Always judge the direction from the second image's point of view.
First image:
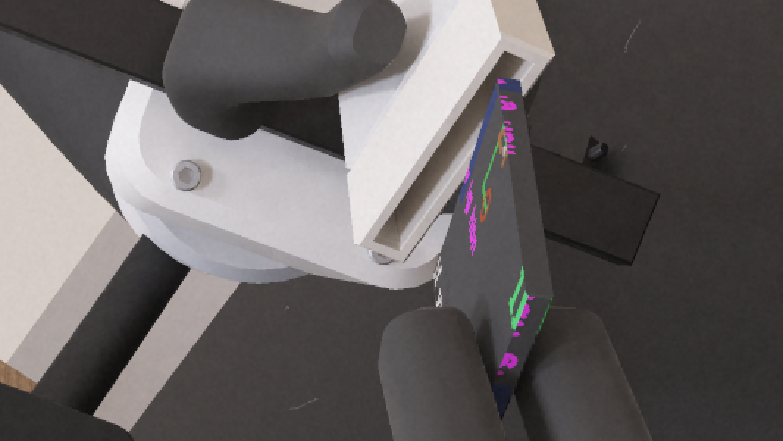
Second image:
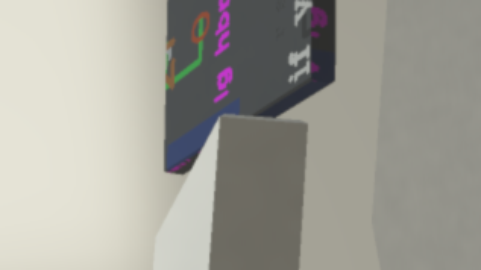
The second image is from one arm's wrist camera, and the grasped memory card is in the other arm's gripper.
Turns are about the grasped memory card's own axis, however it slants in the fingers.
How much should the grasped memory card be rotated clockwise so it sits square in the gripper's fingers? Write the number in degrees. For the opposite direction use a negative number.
5.4
